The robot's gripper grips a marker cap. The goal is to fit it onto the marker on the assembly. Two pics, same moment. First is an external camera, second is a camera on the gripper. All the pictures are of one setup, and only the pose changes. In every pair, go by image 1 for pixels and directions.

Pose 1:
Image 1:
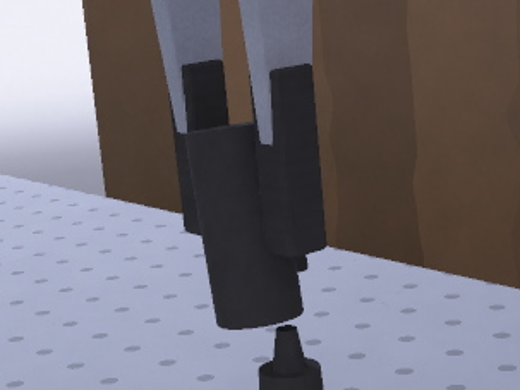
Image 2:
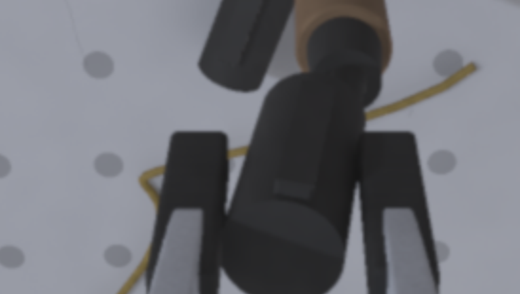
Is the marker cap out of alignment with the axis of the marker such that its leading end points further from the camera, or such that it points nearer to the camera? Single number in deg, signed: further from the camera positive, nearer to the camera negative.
-6

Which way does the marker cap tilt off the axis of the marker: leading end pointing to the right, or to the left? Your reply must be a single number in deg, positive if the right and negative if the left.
4

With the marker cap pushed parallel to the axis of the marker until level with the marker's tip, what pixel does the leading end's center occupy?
x=261, y=324

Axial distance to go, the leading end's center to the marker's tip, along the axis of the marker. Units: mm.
1.3 mm

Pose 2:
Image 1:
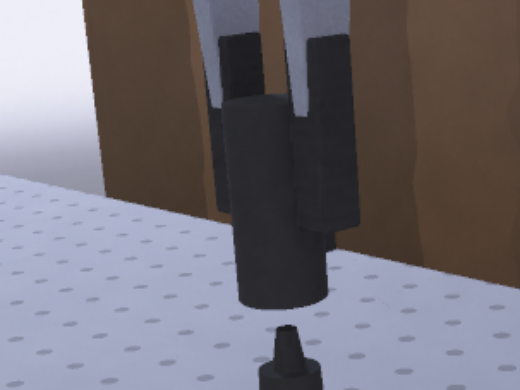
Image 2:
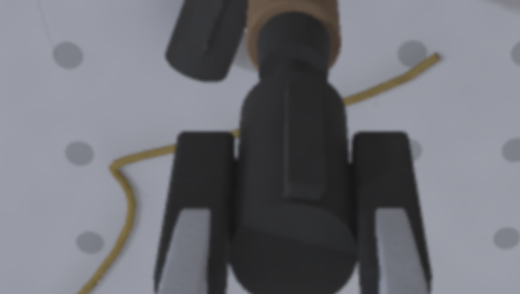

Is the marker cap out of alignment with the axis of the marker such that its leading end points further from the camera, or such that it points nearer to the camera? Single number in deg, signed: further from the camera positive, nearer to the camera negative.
0

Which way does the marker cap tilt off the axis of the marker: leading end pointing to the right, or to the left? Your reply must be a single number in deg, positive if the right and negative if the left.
0

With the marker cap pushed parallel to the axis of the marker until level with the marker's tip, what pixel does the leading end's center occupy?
x=286, y=328

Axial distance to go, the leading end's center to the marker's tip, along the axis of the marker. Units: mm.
6.5 mm

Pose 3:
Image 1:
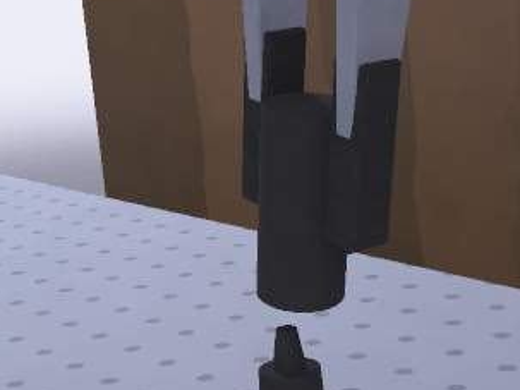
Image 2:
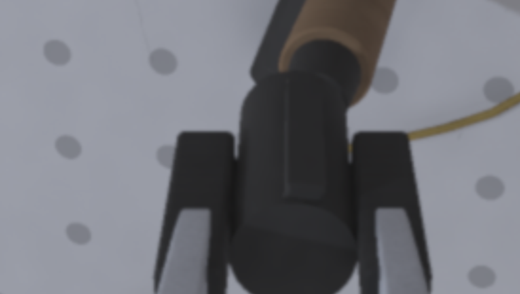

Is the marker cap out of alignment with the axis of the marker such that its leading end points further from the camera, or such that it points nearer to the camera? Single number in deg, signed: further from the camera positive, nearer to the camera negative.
9

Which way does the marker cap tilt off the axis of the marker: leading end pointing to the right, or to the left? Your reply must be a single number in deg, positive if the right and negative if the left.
-6

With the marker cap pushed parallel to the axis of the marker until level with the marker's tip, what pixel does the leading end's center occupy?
x=302, y=321

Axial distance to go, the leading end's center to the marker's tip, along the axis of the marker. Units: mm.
5.9 mm

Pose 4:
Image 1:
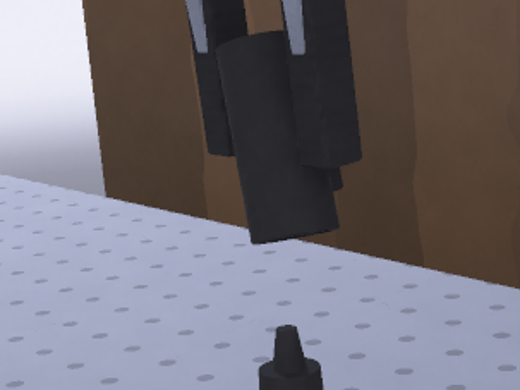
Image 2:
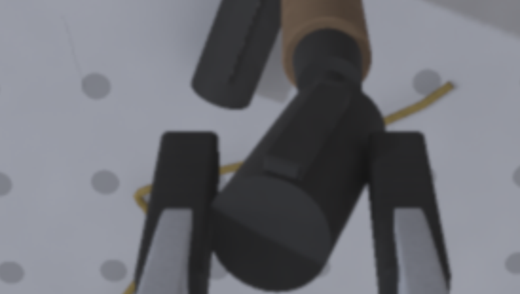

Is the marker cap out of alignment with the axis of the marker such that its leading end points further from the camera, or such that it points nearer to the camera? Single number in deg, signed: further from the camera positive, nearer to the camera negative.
-16

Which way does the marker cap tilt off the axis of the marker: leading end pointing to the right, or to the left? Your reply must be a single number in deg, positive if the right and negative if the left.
6

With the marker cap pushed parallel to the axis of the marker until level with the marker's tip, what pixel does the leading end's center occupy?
x=302, y=322

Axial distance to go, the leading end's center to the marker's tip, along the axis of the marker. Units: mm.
17.8 mm

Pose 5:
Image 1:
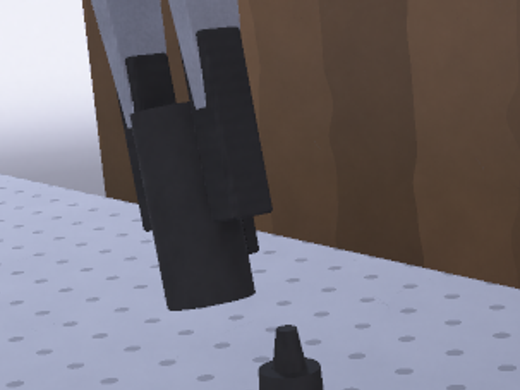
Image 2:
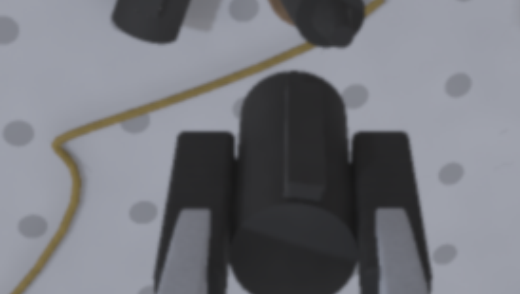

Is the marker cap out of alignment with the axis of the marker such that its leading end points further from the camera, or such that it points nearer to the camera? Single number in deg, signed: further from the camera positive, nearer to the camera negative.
-10

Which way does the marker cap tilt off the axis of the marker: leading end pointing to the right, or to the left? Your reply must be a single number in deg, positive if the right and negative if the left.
5

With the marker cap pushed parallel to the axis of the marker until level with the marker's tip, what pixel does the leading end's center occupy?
x=214, y=331

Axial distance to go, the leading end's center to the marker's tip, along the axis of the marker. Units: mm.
6.3 mm

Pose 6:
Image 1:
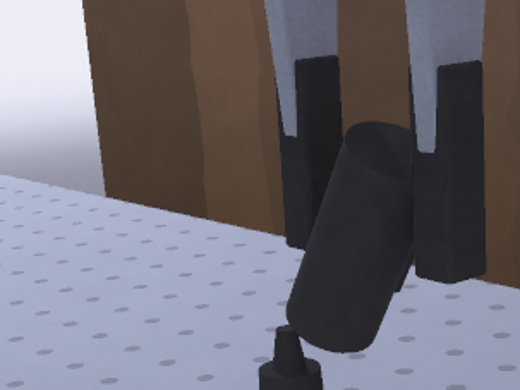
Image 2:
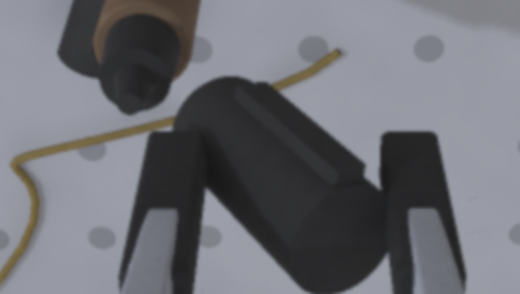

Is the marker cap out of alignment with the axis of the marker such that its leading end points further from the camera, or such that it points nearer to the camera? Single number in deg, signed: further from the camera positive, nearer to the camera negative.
23

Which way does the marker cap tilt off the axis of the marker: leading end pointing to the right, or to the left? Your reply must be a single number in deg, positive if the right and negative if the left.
-19

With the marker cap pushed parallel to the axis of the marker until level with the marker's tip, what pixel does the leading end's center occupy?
x=332, y=345

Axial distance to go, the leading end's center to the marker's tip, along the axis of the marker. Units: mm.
4.7 mm
